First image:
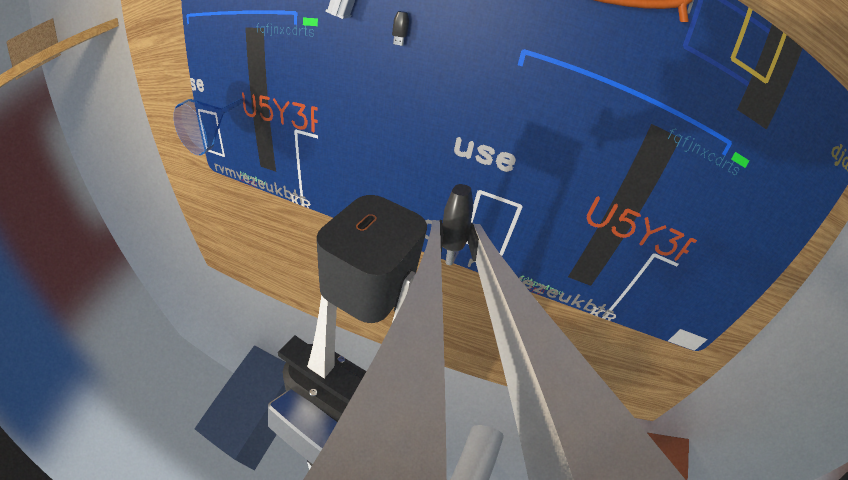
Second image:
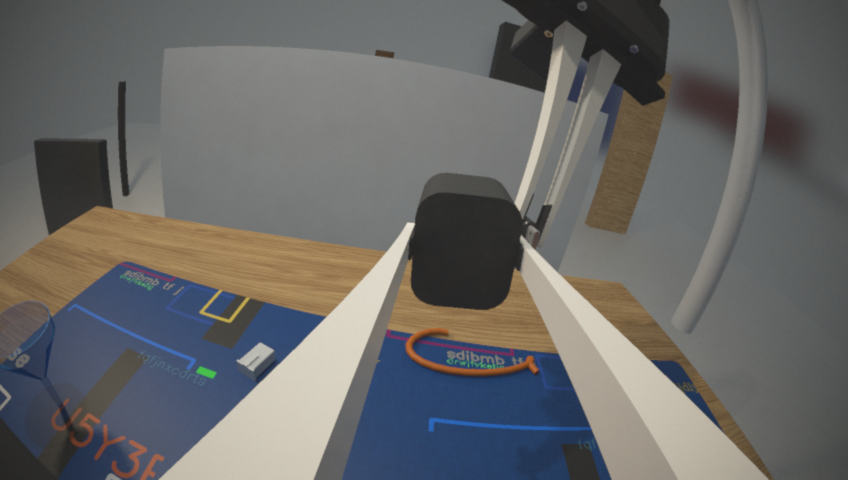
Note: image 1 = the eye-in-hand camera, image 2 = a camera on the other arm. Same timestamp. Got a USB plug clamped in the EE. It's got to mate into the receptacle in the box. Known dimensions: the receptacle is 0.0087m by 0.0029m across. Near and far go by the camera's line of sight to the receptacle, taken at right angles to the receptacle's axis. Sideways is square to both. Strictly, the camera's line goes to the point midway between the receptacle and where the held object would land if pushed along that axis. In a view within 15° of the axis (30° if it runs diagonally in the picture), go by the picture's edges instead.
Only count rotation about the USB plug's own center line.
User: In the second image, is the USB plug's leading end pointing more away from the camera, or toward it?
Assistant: Toward
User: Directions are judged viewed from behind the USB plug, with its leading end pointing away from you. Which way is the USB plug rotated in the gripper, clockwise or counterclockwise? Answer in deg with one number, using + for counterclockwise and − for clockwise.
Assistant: -18
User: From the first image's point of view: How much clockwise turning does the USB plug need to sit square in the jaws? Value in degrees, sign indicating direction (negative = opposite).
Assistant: -18
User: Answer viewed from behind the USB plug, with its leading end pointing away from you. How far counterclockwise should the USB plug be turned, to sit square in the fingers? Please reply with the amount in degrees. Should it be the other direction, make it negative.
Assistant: 18
